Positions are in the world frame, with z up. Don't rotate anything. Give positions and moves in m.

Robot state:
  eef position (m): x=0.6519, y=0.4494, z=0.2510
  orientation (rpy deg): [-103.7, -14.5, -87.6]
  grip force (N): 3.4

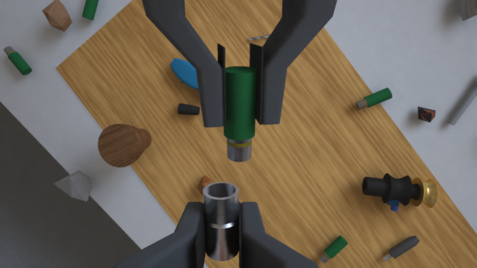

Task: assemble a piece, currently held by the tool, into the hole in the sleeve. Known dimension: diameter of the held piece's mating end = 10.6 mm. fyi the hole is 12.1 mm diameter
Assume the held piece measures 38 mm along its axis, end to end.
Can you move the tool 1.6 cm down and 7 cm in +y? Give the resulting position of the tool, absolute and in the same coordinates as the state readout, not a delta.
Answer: x=0.6519, y=0.5194, z=0.2350
